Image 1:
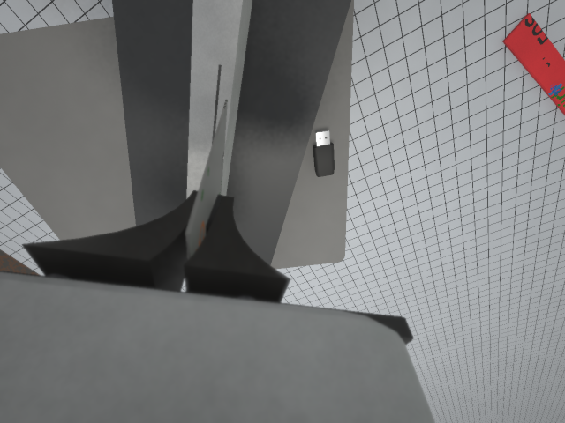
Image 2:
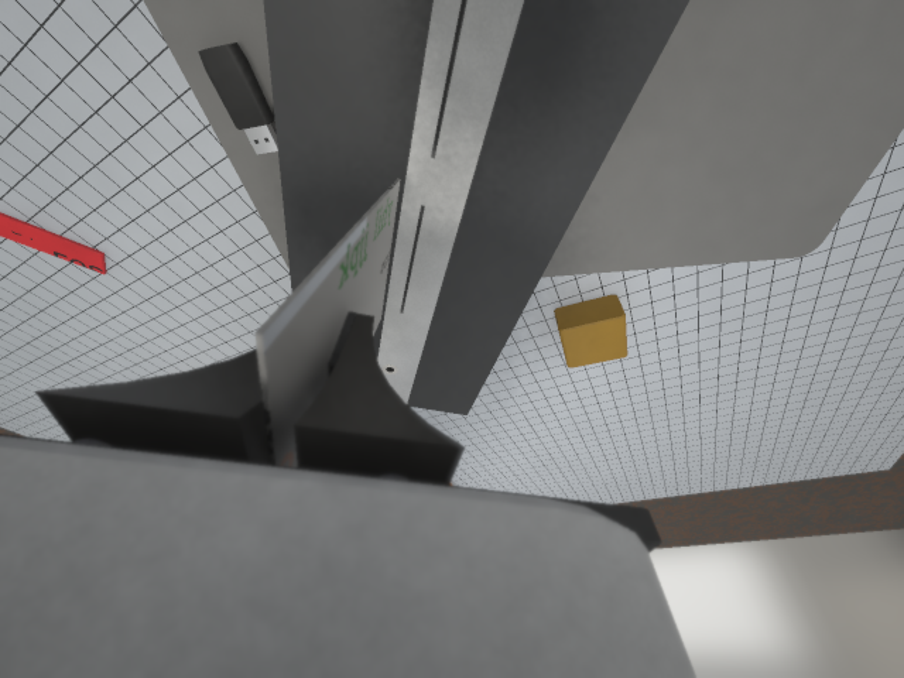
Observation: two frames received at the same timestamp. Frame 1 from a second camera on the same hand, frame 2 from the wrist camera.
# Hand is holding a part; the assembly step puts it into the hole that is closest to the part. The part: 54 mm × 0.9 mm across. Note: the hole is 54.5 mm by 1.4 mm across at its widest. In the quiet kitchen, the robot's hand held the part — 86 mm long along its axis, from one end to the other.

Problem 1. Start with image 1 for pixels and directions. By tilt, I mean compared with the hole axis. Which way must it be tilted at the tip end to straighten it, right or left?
right
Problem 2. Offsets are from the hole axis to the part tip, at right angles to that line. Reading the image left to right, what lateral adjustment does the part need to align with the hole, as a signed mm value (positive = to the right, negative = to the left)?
-5 mm
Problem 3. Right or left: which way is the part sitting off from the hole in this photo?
right
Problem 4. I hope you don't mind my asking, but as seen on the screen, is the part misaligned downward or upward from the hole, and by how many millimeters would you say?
Downward, 14 mm
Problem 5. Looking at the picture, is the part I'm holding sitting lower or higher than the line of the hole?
lower
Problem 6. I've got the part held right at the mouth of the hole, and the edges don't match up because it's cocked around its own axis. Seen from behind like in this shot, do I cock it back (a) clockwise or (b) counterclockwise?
a
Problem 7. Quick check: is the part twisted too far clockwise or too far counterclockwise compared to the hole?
counterclockwise
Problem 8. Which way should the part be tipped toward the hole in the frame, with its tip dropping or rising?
dropping
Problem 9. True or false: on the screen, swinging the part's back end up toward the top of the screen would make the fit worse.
False
